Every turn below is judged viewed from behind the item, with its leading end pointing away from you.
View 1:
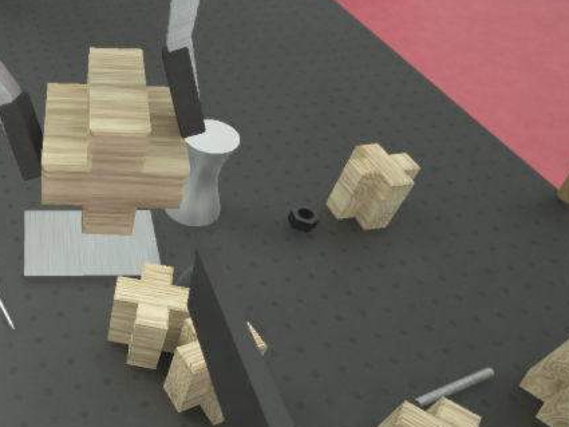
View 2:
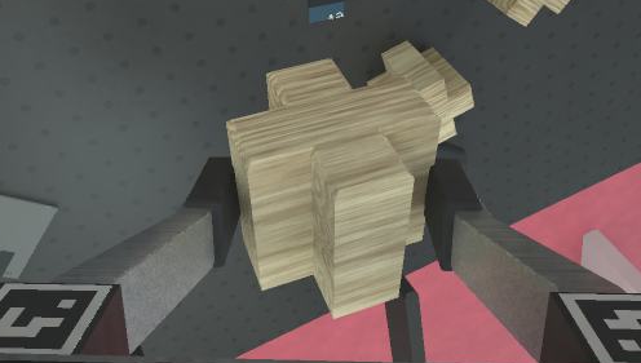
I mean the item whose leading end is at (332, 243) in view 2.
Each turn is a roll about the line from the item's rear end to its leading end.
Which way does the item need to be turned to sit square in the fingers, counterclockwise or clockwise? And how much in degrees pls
22.0° clockwise
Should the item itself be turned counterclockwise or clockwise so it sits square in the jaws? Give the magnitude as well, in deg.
22.0° clockwise
